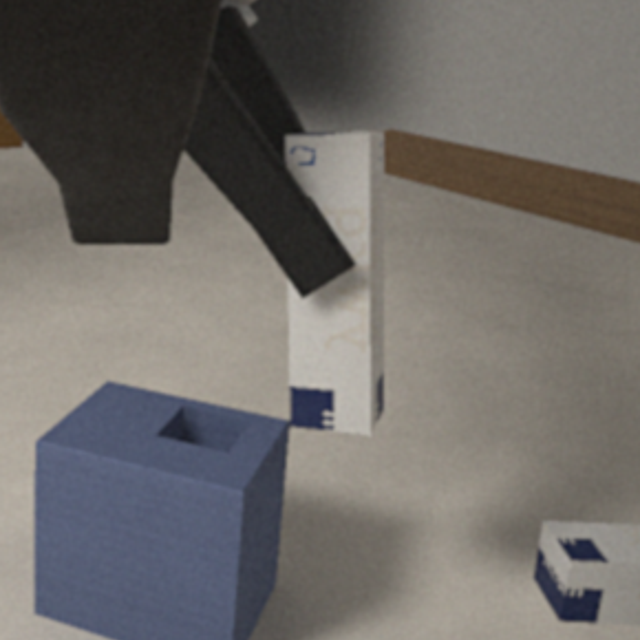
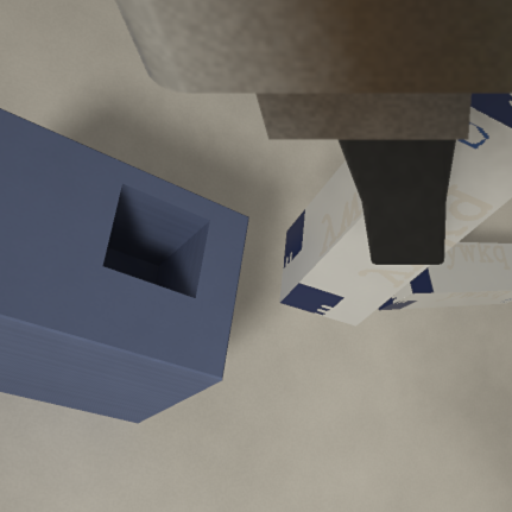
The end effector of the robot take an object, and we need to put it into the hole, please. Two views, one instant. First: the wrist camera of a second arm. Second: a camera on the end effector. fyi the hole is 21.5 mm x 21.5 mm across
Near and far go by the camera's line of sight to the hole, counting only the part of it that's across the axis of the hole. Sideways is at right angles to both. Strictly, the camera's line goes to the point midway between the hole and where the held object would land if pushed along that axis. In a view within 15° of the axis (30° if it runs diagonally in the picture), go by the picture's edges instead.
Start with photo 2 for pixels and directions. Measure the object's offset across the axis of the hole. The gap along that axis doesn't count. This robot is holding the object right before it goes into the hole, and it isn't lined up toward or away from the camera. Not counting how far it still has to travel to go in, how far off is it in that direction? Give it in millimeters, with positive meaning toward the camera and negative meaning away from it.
-23 mm
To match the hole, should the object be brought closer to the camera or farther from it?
Closer
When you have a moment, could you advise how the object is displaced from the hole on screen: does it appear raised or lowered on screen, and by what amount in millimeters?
Lowered, 29 mm
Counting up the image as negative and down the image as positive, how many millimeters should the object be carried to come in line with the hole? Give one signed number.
-29 mm
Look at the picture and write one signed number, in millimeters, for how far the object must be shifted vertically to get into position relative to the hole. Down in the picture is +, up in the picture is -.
-29 mm
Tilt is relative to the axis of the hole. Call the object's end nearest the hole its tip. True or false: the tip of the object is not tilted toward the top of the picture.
True
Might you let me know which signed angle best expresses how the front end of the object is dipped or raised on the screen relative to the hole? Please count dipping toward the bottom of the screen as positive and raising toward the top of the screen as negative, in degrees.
+8.6°
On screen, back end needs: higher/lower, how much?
Lower, 8.6°
